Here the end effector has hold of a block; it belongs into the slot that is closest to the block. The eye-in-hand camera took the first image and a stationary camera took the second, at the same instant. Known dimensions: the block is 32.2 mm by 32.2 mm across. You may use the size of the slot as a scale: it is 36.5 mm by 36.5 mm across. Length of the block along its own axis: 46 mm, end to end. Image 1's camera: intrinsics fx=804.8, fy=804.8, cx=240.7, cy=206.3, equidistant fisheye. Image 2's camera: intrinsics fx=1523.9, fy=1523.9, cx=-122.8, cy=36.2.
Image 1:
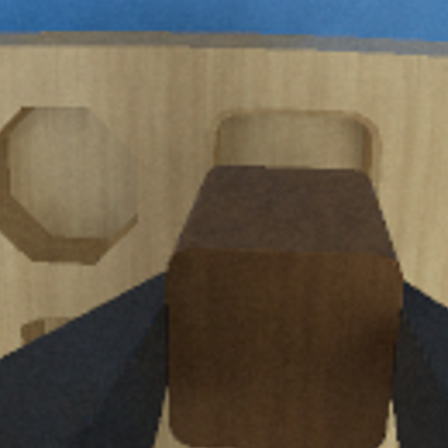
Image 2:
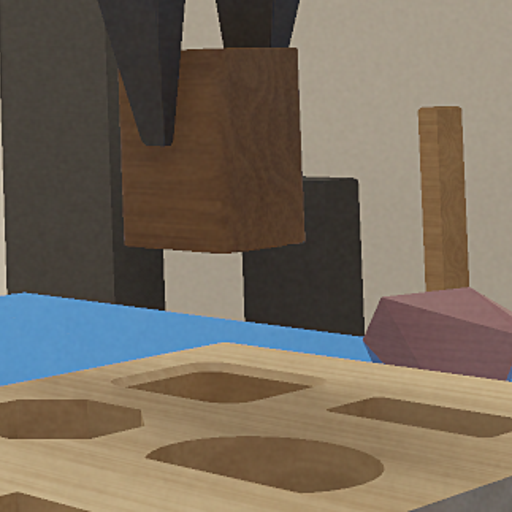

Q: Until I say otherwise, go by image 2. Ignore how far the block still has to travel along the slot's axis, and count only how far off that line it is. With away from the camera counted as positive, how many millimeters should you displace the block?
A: 1 mm
